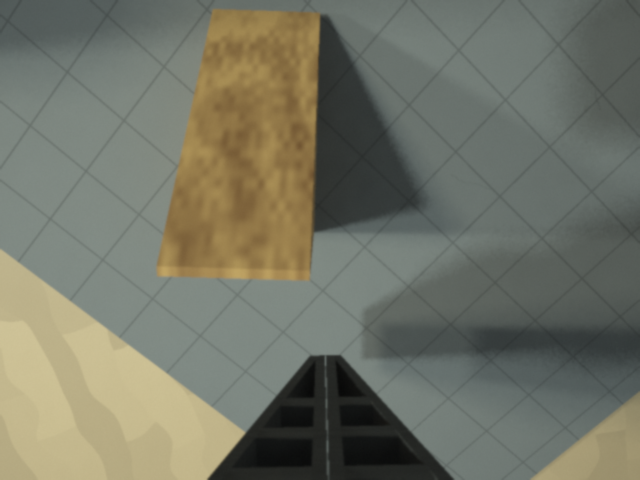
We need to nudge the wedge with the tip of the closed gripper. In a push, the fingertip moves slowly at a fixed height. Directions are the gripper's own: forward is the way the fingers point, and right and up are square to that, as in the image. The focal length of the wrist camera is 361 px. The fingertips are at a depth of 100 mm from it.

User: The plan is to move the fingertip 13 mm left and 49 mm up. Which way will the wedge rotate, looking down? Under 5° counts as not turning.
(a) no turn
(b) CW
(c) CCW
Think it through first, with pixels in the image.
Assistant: The push goes from (326, 384) to (271, 212).
In the image, it goes mostly up.
The center of mass is at (259, 161). Projected to the push's height, it's at (254, 161).
The push's line passes through the center of mass.
Pushing up, through the center of mass, slides it with almost no turn.
Answer: a
